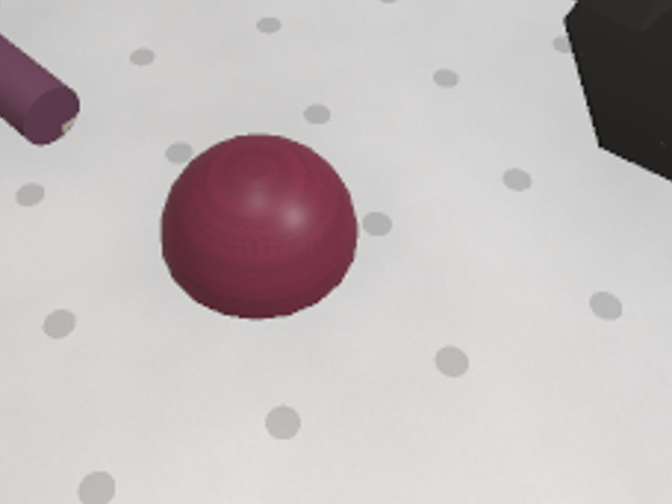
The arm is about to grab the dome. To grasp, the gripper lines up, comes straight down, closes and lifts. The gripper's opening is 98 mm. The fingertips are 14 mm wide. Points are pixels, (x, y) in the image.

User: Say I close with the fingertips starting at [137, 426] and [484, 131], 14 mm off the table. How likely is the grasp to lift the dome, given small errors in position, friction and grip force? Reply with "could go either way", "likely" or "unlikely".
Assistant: unlikely
